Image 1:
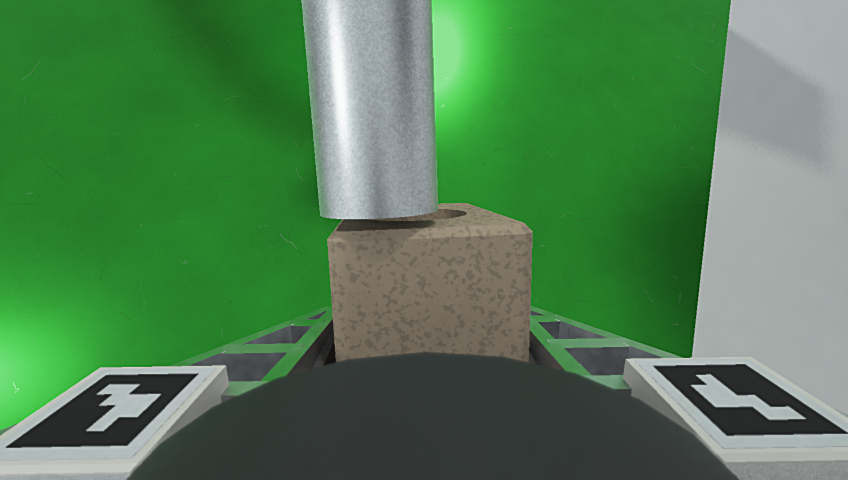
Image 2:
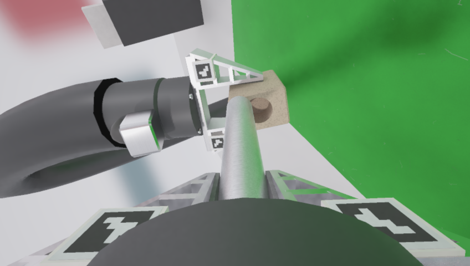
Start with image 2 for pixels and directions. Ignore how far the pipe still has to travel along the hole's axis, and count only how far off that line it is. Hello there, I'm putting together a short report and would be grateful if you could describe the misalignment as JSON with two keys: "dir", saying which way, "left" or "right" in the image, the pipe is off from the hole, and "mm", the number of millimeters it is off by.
{"dir": "left", "mm": 15.0}

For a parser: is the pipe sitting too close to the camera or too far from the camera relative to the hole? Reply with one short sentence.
It is too close to the camera.

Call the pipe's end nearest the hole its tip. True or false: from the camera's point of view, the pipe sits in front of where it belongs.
True
